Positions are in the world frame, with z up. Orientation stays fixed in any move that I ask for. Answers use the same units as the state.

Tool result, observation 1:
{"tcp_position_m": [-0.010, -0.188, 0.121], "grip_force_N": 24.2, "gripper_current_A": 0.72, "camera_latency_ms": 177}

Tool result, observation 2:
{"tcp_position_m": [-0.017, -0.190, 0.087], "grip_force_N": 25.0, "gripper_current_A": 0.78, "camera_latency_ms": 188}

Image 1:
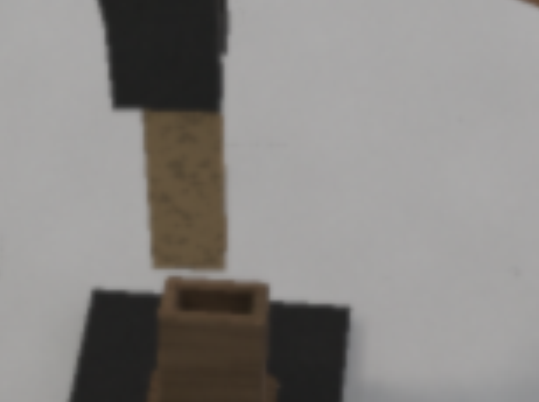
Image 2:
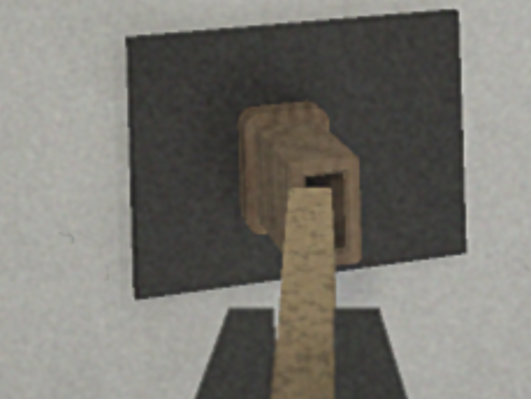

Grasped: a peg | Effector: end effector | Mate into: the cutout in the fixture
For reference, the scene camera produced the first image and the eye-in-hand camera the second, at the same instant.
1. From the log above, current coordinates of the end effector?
[-0.017, -0.190, 0.087]

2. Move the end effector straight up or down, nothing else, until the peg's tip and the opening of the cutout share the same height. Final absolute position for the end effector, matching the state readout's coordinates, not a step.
[-0.017, -0.190, 0.074]

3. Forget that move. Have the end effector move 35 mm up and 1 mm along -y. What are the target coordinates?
[-0.017, -0.191, 0.122]
